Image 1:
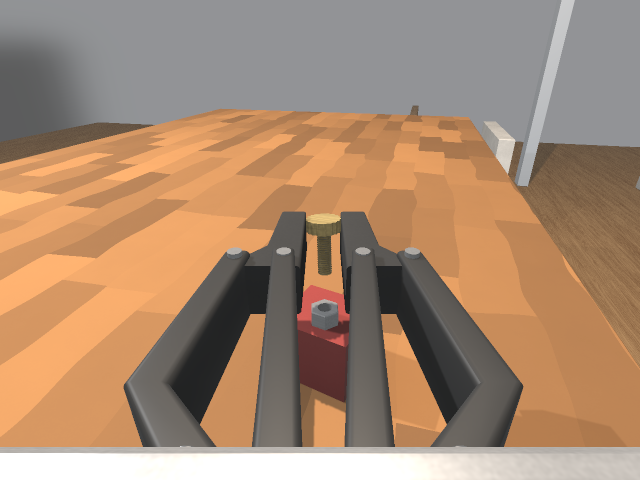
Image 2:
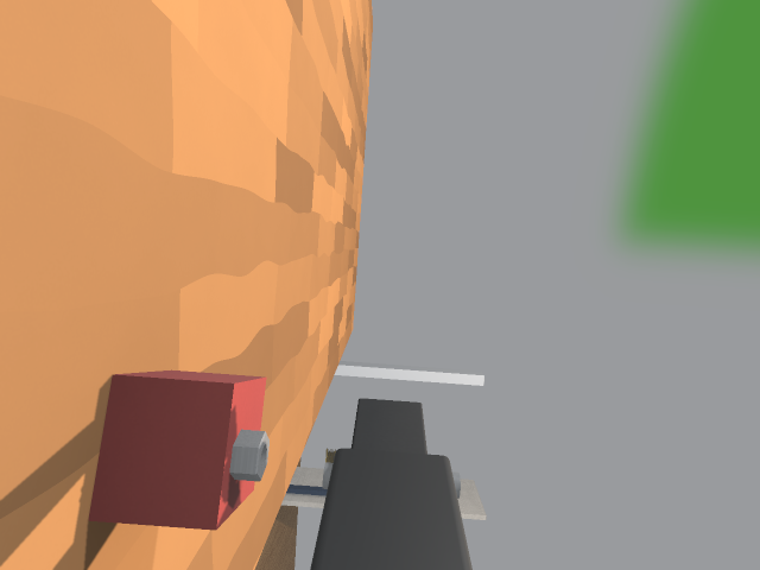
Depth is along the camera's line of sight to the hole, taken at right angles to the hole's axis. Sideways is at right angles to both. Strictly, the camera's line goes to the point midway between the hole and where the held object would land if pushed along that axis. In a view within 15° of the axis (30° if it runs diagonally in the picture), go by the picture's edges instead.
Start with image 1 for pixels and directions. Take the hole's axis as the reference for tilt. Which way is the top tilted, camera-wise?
Away from the camera.
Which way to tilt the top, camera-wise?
Toward the camera.
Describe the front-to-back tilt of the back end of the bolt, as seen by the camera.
Leaning away from the camera
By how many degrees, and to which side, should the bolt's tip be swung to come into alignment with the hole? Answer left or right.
2 degrees, left
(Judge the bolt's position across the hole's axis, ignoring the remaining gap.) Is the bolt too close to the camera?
No.
